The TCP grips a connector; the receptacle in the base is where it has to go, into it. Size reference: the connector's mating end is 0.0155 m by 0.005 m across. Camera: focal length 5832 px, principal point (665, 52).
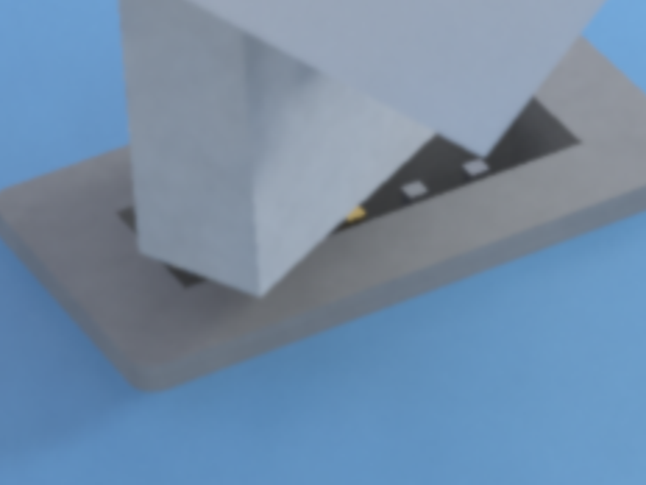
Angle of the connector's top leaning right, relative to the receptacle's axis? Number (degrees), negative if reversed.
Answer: 0
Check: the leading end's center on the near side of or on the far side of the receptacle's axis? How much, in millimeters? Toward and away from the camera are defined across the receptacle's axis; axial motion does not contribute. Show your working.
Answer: Leading end at (327, 163), receptacle at (350, 177)
Gap along the axis ≈ 1.9 mm
Pushed straight in, it lands at (330, 208)
Its miss has a component of 29.9 px to the near side
Scale that way ≈ 16.54 px/mm
Offset = 29.9 / 16.54 = 1.8 mm
Answer: near side, 1.8 mm
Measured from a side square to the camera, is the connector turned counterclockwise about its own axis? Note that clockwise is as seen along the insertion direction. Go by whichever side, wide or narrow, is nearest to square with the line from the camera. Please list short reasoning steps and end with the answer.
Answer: Across its leading end, its midline runs from (268, 142) to (387, 185)
Square to the camera, that would run from (255, 168) to (399, 159)
So it's rolled about 36° clockwise
Answer: no
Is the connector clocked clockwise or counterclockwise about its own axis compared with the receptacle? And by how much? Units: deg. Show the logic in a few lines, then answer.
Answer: Across its leading end, its midline runs from (268, 142) to (387, 185)
Matched to the receptacle, that would run from (293, 128) to (362, 200)
So it's rolled about 28° counterclockwise
Answer: counterclockwise, 28°
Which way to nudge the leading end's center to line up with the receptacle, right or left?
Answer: right
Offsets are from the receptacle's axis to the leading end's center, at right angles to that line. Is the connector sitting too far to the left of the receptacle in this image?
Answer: Yes
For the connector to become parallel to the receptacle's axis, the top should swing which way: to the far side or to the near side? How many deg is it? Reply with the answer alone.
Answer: far side, 1°
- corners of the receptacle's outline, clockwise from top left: (114, 212), (507, 71), (582, 142), (185, 288)
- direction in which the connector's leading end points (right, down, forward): [0.01, 0.82, 0.58]
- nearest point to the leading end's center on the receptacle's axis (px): (347, 132)
